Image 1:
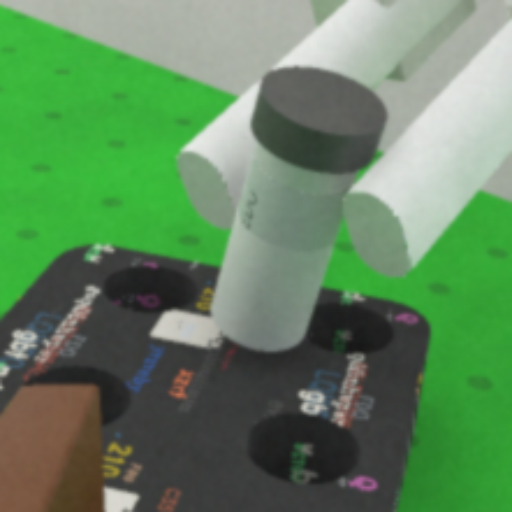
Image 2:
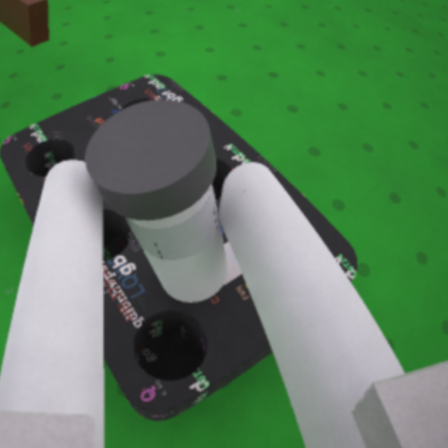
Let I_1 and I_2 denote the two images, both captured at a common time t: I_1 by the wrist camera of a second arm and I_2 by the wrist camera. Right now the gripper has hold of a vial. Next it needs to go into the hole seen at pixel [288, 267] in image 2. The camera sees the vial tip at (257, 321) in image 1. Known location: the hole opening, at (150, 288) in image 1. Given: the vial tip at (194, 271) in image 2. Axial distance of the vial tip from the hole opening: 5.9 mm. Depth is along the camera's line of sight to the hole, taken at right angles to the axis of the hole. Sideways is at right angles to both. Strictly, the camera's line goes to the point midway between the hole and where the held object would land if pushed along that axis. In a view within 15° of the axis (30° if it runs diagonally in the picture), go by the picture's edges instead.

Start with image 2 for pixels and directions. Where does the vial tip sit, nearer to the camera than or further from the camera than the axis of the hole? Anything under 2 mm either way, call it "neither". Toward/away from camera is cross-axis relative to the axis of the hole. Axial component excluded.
Nearer

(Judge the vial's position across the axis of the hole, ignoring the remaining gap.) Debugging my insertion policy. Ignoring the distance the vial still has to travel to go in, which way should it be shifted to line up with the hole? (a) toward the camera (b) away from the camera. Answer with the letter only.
b
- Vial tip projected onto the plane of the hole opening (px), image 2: (193, 279)
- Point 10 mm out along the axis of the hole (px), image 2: (296, 252)
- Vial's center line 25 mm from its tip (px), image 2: (178, 228)
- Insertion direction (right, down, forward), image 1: [-0.10, 0.91, 0.41]
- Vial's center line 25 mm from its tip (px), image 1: (285, 229)
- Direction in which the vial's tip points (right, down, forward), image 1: [-0.24, 0.81, 0.53]

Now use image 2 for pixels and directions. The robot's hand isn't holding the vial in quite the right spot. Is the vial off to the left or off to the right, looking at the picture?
It's off to the left.

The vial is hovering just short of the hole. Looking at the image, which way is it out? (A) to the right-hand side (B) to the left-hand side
B
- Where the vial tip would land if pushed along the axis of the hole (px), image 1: (255, 344)
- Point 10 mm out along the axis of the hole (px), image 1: (152, 250)

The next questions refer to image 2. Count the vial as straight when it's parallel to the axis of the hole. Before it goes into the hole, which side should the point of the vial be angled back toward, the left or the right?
It should be angled back toward the left.

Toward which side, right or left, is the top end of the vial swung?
left

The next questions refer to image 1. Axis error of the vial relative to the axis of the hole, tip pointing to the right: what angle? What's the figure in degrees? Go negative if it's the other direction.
-8
